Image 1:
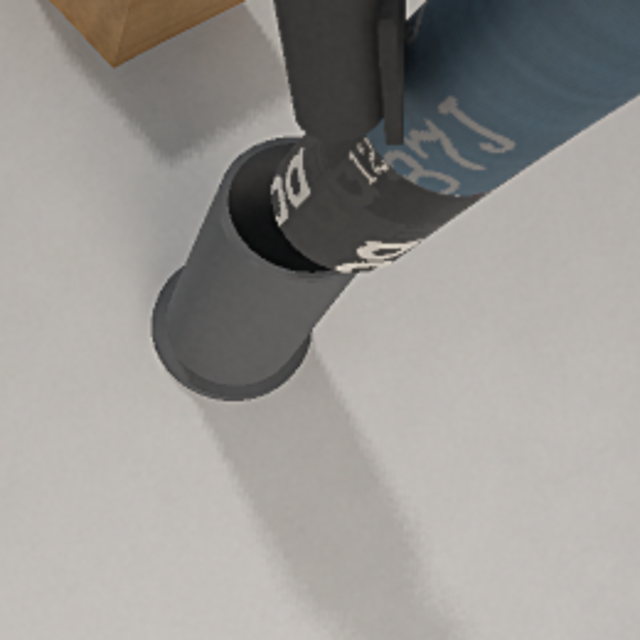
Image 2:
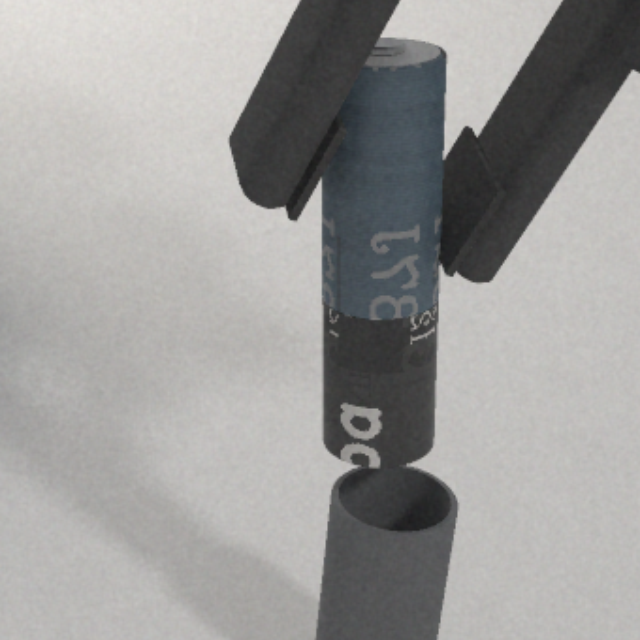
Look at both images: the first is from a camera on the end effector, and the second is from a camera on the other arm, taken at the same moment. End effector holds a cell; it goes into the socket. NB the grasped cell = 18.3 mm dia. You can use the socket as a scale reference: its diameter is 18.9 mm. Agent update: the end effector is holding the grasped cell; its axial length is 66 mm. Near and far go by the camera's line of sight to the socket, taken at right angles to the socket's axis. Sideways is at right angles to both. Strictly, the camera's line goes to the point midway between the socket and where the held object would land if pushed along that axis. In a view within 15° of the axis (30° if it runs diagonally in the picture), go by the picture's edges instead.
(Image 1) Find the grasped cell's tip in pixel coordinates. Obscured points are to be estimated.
[346, 203]
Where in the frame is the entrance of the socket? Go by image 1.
[303, 206]
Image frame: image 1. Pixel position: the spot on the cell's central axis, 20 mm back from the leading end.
[418, 137]
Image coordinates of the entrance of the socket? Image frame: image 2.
[394, 497]
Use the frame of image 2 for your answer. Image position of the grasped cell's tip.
[378, 441]
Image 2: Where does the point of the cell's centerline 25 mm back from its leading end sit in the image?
[380, 303]
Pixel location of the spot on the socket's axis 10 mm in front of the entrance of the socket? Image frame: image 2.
[401, 447]
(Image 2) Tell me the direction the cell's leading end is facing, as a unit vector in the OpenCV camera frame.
[0.02, 0.90, 0.44]
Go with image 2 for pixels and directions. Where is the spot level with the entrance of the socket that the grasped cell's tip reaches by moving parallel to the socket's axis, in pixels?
[373, 486]
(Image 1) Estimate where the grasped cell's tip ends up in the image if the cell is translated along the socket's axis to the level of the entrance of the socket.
[325, 233]
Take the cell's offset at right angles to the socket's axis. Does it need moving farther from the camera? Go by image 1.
Yes.
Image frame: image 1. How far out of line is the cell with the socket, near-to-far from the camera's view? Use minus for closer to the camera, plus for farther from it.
-2.0 mm
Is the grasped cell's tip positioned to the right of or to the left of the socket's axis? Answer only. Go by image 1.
right
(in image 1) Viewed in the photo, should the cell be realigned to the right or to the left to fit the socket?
Left
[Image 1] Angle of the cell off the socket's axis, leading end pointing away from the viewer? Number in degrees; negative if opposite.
2
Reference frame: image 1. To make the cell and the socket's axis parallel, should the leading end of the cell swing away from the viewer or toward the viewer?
toward
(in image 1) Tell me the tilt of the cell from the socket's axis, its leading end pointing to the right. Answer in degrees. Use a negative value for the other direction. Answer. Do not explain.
-6
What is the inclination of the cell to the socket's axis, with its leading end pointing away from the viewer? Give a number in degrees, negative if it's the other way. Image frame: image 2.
-3
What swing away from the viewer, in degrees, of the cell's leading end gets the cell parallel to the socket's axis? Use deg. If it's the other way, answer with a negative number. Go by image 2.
3
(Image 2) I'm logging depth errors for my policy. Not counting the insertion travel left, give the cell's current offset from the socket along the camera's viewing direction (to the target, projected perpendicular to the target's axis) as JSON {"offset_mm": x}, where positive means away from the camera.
{"offset_mm": 2.5}
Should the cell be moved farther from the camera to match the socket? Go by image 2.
No
